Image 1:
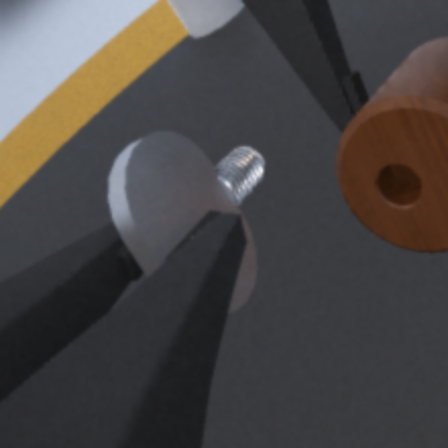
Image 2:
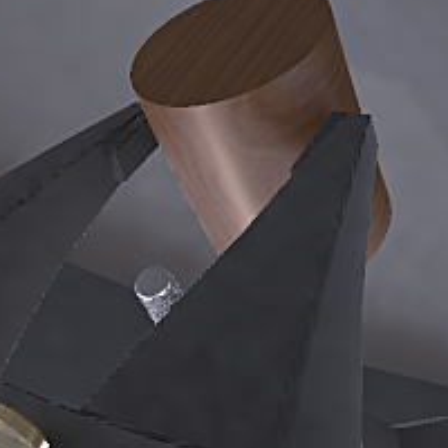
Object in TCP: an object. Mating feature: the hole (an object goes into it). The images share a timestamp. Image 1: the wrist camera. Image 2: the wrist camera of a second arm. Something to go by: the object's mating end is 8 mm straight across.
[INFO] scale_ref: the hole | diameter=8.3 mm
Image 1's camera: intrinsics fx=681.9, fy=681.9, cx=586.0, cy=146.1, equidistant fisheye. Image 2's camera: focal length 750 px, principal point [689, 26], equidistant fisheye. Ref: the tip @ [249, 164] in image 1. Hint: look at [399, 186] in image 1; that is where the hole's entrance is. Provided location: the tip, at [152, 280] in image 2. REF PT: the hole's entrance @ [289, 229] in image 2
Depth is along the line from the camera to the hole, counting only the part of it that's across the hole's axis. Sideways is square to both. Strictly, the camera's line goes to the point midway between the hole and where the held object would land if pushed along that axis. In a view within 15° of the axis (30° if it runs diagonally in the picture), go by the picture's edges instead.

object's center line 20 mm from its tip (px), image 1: [192, 219]
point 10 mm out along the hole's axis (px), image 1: [382, 215]
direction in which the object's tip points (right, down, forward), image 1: [0.07, -0.42, 0.91]
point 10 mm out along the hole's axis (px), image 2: [308, 268]
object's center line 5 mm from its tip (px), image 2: [163, 299]
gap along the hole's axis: 2.6 mm
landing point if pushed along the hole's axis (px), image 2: [145, 270]
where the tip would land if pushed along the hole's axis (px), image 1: [255, 158]

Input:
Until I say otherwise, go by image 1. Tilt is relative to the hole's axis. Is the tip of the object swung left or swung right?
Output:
It's swung right.

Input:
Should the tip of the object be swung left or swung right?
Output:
It should be swung left.

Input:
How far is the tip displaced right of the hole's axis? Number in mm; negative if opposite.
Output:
-23.8

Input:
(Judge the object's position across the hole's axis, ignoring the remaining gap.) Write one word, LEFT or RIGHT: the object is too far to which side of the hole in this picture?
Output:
LEFT
